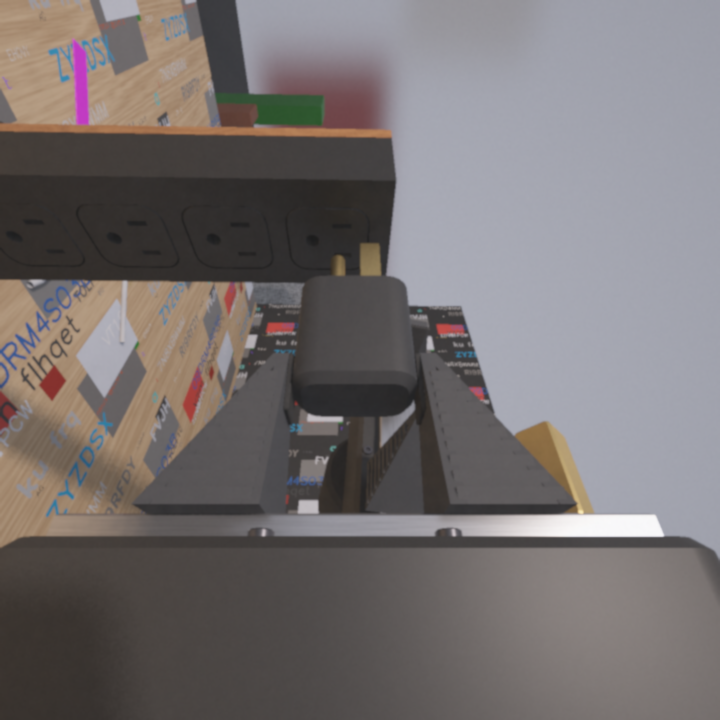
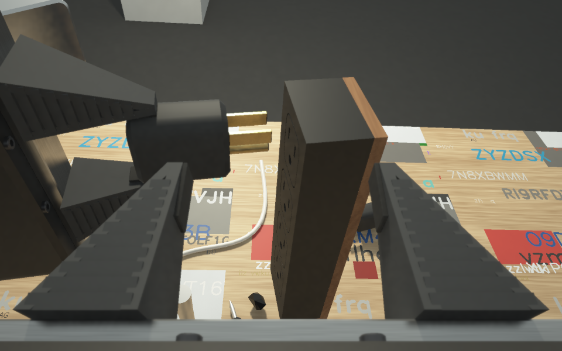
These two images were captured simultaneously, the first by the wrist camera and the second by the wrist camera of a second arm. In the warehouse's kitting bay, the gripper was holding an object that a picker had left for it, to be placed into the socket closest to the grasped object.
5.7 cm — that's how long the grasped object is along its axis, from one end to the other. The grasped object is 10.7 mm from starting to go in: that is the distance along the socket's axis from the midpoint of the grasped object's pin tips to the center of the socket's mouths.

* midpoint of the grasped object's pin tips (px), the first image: (354, 259)
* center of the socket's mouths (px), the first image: (328, 241)
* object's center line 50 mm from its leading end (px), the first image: (354, 378)
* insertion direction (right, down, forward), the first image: [0.00, -0.82, 0.57]
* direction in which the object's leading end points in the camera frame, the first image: [0.00, -0.82, 0.57]
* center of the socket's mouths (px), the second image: (290, 150)
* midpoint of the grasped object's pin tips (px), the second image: (268, 135)
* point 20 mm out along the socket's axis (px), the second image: (248, 154)
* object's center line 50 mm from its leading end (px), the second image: (152, 144)
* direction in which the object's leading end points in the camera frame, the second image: [0.98, -0.09, 0.17]
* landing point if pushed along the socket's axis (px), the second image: (292, 134)
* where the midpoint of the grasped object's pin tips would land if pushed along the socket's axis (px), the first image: (354, 240)
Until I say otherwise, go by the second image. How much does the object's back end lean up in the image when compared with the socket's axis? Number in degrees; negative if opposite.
0
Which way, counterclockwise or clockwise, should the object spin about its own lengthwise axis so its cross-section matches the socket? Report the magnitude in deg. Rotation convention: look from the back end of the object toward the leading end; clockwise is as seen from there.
clockwise, 1 degree
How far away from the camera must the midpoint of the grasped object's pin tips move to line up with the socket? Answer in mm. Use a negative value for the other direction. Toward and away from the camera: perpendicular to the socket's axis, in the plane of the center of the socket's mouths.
+6.1
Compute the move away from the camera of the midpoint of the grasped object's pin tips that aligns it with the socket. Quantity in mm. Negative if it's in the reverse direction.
+6.1
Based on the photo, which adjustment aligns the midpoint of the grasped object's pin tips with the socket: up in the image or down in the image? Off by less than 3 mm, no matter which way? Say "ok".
down
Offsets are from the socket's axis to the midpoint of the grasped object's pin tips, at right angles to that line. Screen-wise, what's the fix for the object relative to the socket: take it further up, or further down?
Take it further down on the screen.
